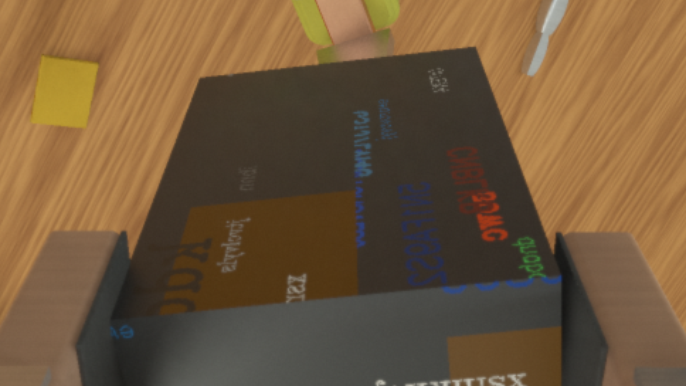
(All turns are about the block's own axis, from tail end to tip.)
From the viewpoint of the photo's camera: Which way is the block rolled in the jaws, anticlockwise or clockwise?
anticlockwise

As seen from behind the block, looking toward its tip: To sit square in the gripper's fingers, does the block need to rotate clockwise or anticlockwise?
clockwise
